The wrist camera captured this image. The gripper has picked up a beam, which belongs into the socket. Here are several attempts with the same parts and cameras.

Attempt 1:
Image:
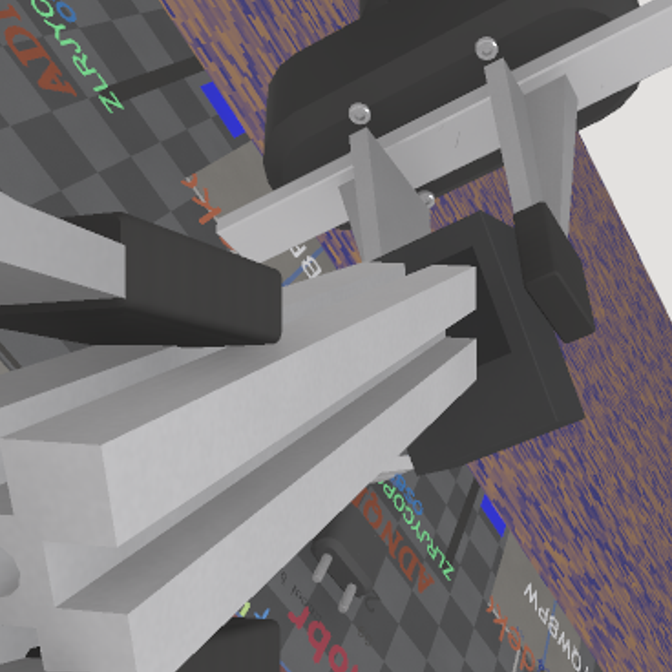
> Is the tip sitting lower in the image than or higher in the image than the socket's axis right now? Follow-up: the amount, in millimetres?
Lower, 0.8 mm

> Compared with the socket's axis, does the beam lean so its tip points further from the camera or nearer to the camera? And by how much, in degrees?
Further, 9 degrees

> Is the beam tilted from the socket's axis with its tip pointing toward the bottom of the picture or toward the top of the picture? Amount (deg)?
Up, 12 degrees

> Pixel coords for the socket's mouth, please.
(442, 320)

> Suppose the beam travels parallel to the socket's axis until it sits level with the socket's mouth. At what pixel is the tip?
(434, 323)

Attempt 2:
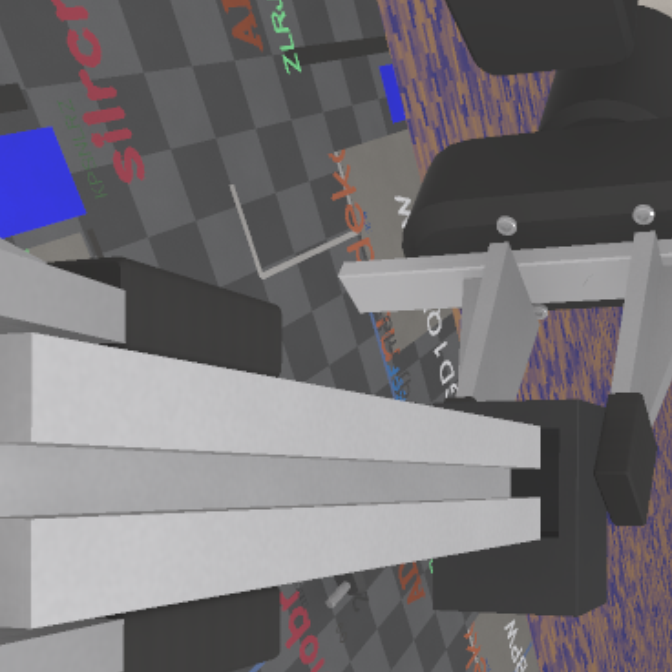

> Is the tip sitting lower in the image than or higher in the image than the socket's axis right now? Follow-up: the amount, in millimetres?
0.0 mm

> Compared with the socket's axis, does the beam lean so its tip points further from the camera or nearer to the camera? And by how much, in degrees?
0 degrees

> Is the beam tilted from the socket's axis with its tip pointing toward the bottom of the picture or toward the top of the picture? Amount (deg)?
0 degrees

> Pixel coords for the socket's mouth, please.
(507, 482)

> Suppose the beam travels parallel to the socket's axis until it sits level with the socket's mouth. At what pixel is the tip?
(507, 482)

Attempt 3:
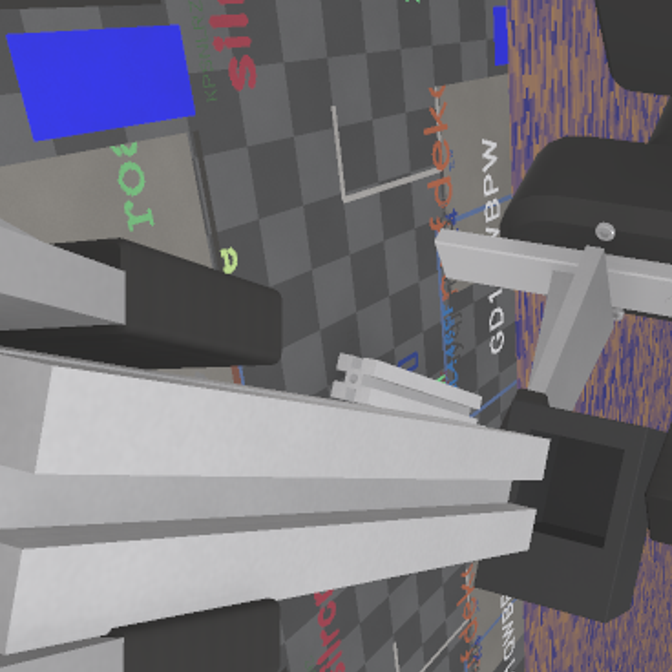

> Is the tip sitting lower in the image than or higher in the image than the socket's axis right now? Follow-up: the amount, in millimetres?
Higher, 1.0 mm

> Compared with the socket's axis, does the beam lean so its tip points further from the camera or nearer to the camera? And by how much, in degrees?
0 degrees

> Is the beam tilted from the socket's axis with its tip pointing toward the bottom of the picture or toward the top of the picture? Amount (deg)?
0 degrees

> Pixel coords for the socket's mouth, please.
(566, 488)

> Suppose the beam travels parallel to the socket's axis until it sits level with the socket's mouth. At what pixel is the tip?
(535, 483)

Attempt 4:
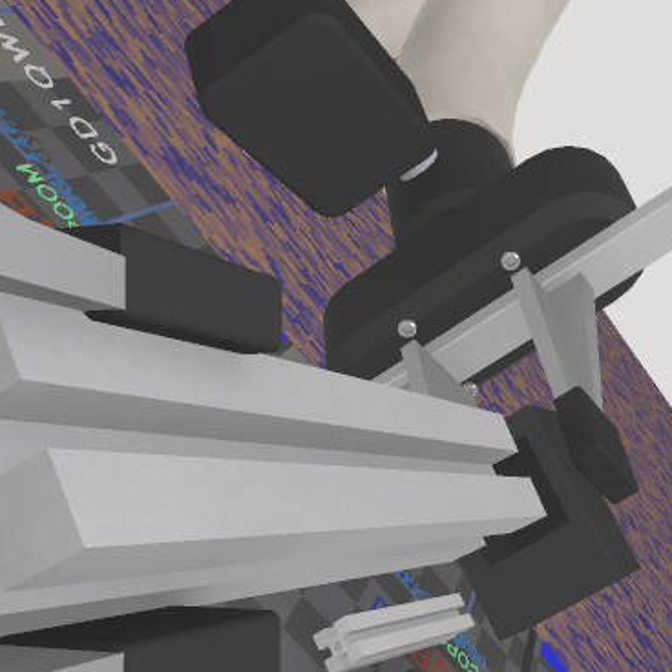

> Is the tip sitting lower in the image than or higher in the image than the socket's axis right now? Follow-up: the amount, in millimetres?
Higher, 2.7 mm

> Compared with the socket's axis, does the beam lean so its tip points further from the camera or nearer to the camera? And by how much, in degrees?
Further, 1 degree

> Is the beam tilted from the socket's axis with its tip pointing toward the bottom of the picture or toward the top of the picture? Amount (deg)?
0 degrees

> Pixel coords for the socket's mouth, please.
(506, 501)

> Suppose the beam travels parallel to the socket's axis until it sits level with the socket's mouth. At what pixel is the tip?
(526, 488)

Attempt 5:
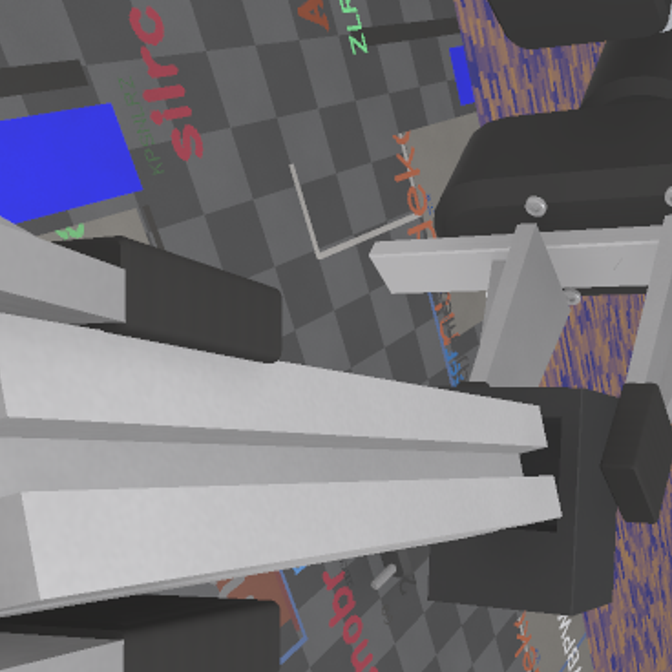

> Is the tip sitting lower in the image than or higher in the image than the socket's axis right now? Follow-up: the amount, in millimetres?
Lower, 0.2 mm

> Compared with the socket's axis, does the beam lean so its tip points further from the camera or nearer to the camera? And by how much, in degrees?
Further, 3 degrees

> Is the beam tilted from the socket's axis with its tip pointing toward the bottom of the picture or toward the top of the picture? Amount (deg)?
Up, 1 degree

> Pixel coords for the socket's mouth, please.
(507, 472)

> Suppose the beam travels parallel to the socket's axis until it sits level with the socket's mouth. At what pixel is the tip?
(507, 473)

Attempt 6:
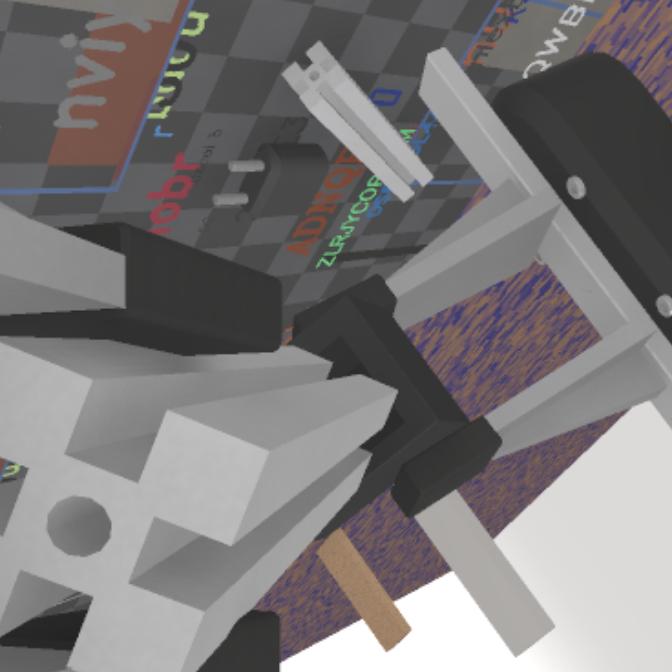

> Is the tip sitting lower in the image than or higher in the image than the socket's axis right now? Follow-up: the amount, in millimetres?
Lower, 1.4 mm

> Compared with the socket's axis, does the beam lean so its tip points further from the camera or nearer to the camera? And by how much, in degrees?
Further, 16 degrees

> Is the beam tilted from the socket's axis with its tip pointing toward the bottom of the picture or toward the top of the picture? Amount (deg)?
Up, 4 degrees

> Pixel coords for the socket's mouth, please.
(331, 412)

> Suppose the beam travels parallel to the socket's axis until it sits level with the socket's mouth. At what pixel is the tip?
(337, 419)

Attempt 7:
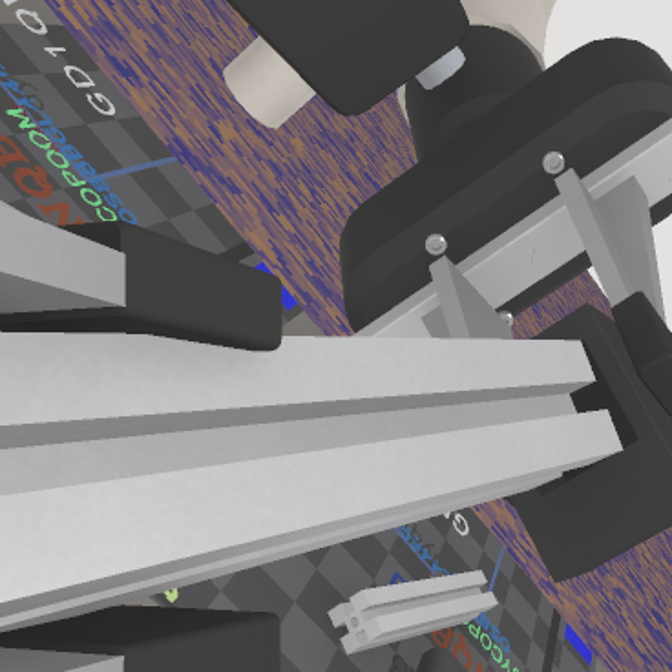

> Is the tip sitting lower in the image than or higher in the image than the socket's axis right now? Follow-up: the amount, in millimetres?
Lower, 0.1 mm

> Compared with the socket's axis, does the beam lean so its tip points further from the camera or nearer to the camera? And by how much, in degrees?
Nearer, 8 degrees

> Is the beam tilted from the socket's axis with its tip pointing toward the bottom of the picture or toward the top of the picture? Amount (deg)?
Up, 10 degrees

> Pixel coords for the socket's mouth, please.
(562, 418)

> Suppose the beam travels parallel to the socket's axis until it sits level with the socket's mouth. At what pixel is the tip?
(561, 418)
